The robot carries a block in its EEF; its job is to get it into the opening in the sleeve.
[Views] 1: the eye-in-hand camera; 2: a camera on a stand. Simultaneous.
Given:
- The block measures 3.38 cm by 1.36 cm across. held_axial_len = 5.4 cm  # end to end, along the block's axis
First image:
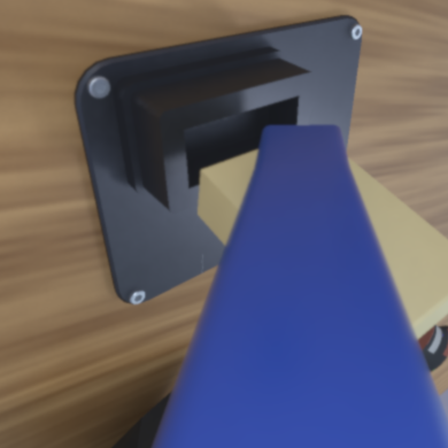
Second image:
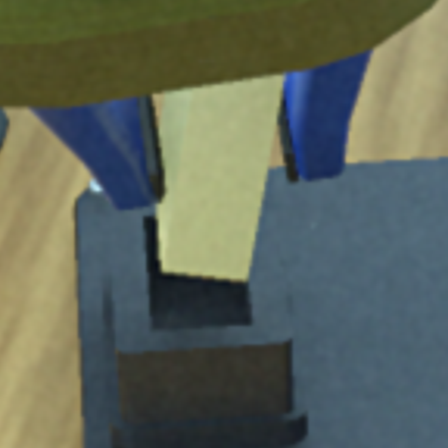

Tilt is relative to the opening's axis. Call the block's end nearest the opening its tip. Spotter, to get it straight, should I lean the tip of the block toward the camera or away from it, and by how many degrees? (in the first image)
Away from the camera, 7.6°
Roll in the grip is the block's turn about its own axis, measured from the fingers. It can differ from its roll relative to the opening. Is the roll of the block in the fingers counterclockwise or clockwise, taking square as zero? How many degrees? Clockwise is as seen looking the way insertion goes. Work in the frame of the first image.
Clockwise, 0.1 degrees
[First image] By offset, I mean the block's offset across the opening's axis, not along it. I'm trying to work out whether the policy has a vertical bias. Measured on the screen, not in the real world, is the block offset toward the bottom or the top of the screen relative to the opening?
Bottom
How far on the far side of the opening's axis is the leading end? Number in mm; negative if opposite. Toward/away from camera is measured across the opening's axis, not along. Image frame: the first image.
-4.2
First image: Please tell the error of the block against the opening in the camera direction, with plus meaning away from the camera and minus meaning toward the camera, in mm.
-4.2 mm
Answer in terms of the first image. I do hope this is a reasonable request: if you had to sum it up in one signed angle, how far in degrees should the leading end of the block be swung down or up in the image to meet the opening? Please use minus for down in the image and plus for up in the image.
-8.8°
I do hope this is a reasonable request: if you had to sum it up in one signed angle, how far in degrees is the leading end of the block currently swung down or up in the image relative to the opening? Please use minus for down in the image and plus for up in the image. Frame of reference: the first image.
+8.8°
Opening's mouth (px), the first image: (246, 140)
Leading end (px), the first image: (256, 168)
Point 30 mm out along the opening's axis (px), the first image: (326, 189)
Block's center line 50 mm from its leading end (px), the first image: (409, 314)
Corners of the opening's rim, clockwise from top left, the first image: (183, 129), (299, 95), (295, 148), (188, 188)
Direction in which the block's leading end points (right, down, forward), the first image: [-0.65, -0.62, 0.45]
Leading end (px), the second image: (198, 223)
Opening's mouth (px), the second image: (196, 269)
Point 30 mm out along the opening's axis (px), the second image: (187, 107)
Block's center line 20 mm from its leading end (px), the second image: (217, 115)
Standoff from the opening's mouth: 12.2 mm
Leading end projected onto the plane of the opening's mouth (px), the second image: (202, 288)
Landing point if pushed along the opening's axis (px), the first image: (227, 148)
